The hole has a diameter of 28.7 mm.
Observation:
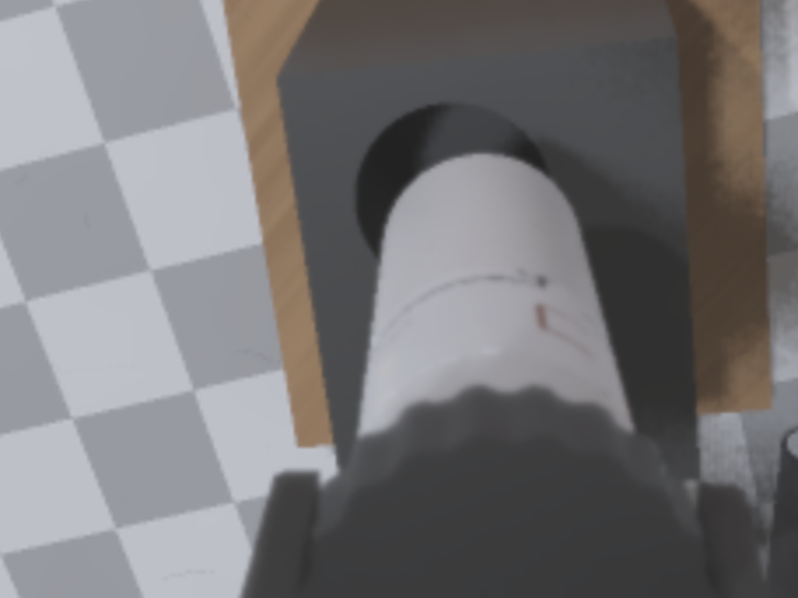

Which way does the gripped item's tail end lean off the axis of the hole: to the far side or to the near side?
near side
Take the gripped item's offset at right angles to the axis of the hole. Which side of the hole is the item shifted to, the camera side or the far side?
The camera side, 3.1 mm.
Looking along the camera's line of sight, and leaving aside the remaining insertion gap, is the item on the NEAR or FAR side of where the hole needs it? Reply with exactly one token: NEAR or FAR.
NEAR
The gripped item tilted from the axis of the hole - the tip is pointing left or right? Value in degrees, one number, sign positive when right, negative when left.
-2
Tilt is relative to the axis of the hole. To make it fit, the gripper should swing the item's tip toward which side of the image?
Right
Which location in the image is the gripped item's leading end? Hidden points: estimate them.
[481, 249]
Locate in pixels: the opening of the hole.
[453, 200]
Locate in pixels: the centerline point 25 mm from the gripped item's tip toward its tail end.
[485, 309]
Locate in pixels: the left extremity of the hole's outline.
[354, 189]
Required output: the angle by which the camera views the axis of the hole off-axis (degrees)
18
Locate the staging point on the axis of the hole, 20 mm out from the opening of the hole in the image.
[447, 246]
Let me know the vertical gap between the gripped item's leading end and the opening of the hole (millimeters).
28.6
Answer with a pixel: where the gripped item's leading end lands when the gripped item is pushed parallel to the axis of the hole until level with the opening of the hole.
[487, 183]
